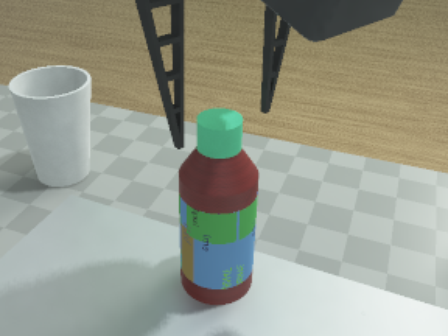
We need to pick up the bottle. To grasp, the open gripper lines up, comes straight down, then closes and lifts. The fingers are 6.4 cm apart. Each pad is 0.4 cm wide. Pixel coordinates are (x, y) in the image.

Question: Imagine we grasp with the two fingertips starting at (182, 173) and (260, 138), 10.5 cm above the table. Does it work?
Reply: Yes.
